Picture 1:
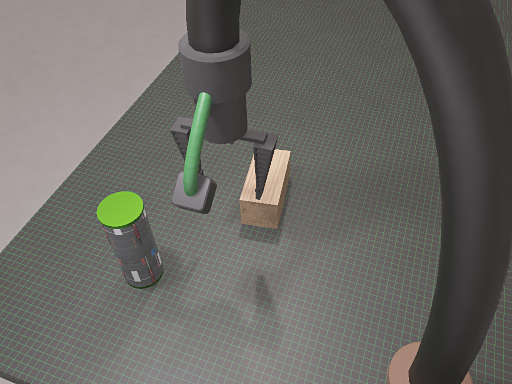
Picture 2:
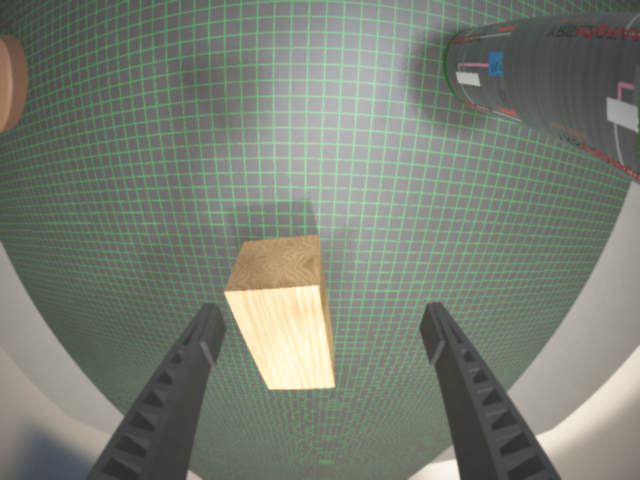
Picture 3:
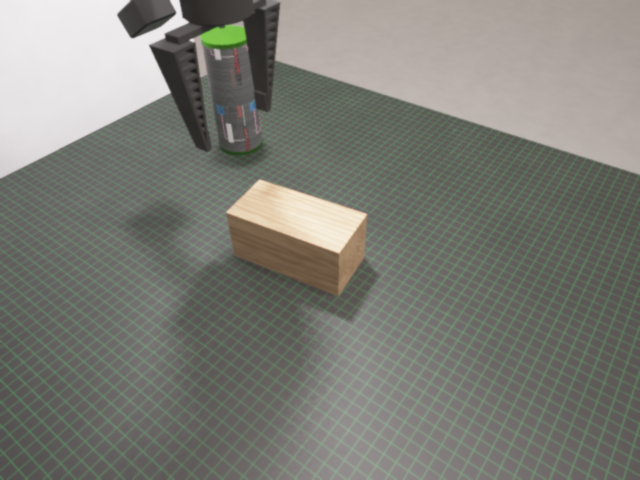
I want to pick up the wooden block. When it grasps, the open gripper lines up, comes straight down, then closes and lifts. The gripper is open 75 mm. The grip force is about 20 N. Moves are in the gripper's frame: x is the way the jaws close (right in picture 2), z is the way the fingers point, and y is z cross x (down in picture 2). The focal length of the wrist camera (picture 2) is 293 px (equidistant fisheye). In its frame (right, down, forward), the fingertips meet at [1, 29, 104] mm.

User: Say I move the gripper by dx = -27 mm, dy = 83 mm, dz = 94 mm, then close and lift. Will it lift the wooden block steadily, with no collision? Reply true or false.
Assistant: true

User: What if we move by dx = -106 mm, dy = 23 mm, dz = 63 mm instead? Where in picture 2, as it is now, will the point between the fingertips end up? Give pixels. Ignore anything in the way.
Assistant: [158, 262]

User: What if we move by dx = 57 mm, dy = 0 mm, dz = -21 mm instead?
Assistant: [486, 352]

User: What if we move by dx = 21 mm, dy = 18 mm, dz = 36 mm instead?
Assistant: [364, 289]

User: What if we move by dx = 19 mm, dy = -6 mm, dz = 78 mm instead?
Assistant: [354, 208]

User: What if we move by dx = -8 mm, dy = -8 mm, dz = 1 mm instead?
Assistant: [299, 301]

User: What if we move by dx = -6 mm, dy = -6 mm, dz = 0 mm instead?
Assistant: [306, 306]

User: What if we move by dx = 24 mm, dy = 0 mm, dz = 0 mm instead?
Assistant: [387, 317]

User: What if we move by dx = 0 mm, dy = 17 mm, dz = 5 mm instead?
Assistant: [322, 337]
